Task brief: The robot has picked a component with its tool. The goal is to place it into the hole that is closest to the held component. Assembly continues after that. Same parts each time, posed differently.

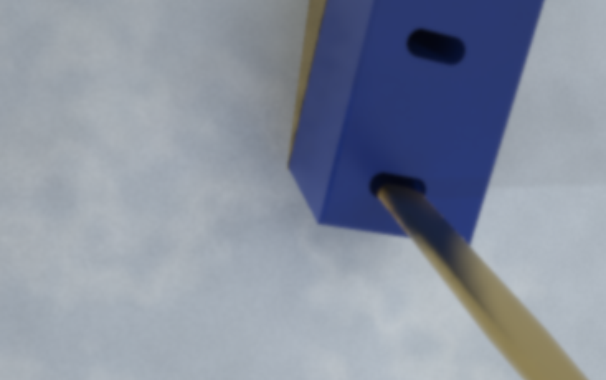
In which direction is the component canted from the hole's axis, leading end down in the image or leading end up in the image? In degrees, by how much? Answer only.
0 degrees
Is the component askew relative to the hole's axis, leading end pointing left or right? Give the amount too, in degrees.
0 degrees
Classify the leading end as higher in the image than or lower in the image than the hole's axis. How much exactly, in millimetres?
0.3 mm lower
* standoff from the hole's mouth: 0.2 mm

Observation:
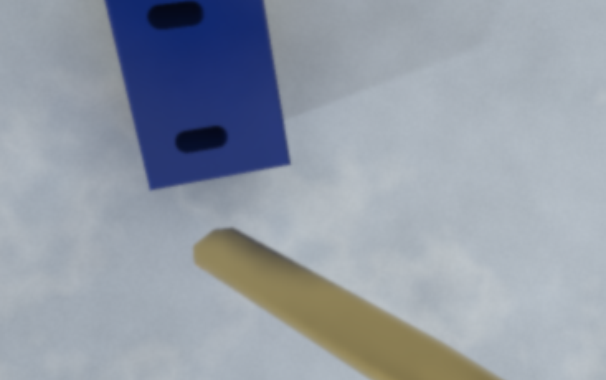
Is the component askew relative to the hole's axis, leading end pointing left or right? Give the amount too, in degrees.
22 degrees left
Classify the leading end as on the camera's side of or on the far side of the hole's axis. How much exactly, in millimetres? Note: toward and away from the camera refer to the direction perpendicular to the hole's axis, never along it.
2.9 mm to the far side
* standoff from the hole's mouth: 53.4 mm

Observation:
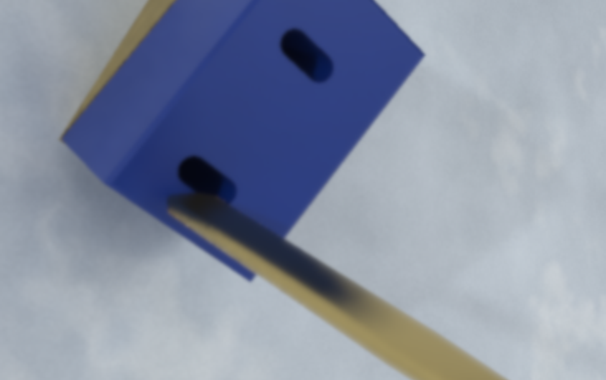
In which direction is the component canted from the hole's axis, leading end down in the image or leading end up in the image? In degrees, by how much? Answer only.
5 degrees up
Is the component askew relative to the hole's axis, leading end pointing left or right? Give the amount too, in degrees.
10 degrees left
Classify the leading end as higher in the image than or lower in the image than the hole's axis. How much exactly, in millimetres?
1.9 mm lower
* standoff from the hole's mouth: 1.1 mm

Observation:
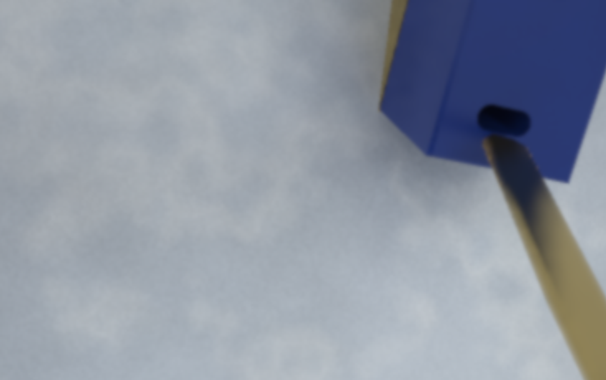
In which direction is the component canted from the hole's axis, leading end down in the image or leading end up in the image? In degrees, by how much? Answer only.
4 degrees up
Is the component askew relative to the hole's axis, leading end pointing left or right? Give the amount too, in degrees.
12 degrees right
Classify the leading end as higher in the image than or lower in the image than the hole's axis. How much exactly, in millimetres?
3.3 mm lower
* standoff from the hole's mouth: 1.9 mm
